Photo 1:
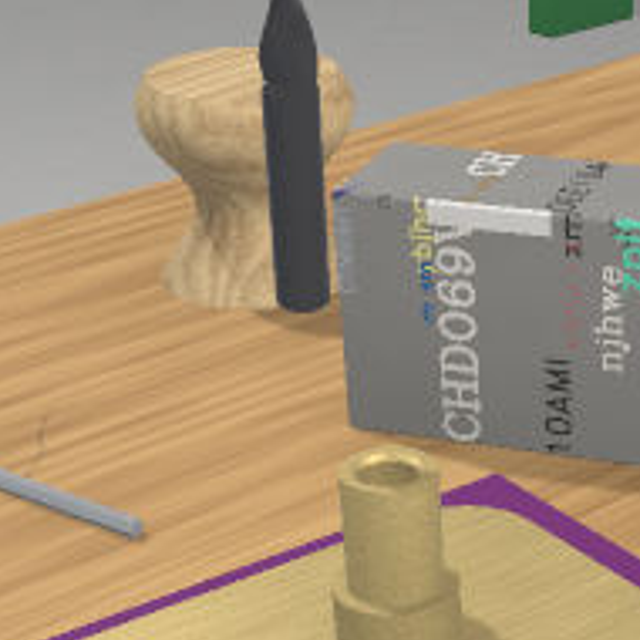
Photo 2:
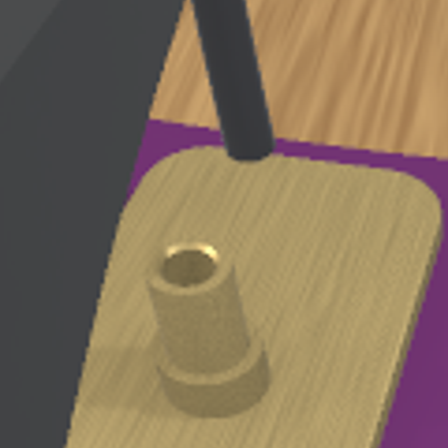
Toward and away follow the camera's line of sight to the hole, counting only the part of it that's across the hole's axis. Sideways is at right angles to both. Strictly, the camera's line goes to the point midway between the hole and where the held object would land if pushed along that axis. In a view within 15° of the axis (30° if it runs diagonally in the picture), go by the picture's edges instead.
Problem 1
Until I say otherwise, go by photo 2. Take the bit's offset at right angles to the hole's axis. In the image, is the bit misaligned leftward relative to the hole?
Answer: No
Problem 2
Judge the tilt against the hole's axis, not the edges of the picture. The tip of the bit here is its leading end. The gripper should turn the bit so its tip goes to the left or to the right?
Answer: So the tip goes to the left.
